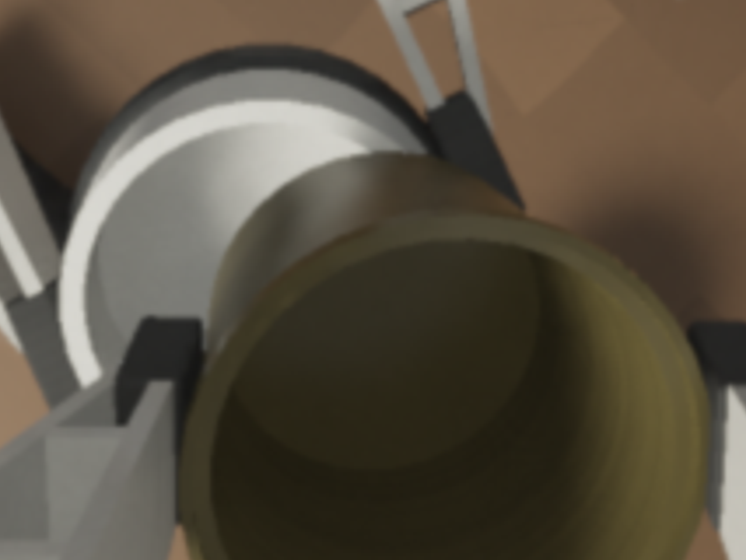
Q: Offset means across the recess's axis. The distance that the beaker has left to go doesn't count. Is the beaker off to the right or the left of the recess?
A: It's off to the right.
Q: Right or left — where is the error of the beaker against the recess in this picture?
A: Right
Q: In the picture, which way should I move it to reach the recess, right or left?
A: left
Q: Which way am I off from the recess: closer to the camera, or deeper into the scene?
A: Deeper into the scene.
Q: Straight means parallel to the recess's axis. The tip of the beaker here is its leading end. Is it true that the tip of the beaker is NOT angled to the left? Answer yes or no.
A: no
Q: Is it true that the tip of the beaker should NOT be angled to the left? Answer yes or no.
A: yes
